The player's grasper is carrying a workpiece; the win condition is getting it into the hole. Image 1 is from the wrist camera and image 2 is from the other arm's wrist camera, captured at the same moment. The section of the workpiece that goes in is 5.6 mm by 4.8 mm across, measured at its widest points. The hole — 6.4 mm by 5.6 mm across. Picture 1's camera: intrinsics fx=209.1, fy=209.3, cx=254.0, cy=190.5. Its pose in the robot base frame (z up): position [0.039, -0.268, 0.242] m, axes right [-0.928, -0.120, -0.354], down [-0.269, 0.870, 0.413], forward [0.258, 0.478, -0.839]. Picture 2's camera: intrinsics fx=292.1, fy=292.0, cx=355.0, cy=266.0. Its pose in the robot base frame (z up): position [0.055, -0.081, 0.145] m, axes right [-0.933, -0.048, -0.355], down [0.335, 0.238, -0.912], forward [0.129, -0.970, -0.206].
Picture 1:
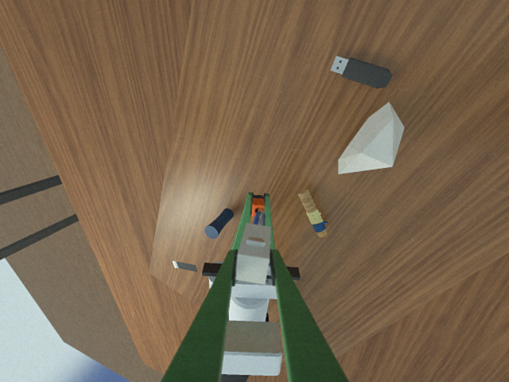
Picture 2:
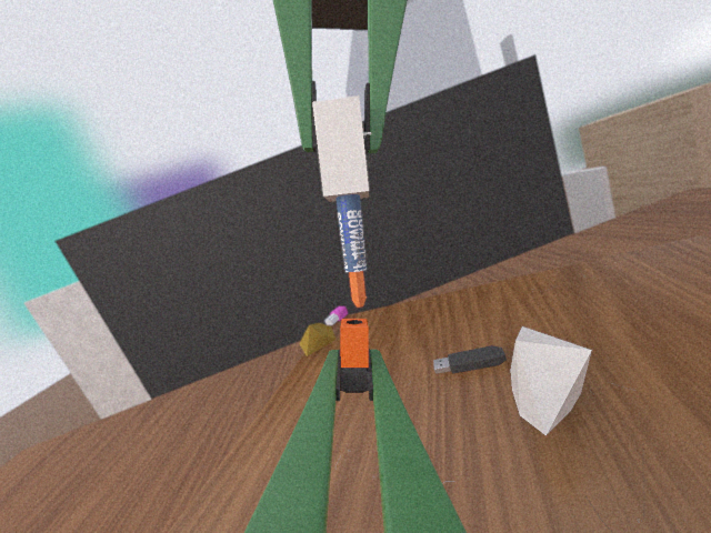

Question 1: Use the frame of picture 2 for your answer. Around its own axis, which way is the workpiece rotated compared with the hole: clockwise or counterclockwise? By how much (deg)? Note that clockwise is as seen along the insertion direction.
Unclear from this view: probably between 31 degrees clockwise and 3 degrees counterclockwise. I'd look again from closer, or from another side.
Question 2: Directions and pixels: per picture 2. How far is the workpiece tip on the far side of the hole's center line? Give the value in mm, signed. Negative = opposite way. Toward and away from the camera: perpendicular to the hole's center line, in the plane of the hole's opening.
+4.3
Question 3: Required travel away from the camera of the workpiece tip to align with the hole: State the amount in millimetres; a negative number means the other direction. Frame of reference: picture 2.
-4.3
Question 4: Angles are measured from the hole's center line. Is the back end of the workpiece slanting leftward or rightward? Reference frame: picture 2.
It slants leftward.
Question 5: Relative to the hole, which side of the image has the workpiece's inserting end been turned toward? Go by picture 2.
Right
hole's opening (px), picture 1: x=258, y=210
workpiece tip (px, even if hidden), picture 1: x=261, y=208
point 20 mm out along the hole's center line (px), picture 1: x=259, y=223
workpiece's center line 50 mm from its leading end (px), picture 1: x=255, y=246
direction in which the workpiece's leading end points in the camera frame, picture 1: [0.10, -0.34, 0.93]
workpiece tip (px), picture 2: x=359, y=306
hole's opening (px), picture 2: x=354, y=322
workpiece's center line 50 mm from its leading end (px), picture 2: x=344, y=164
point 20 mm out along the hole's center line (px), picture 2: x=354, y=264
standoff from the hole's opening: 4.6 mm
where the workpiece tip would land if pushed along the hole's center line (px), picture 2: x=359, y=318
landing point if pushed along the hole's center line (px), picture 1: x=261, y=206
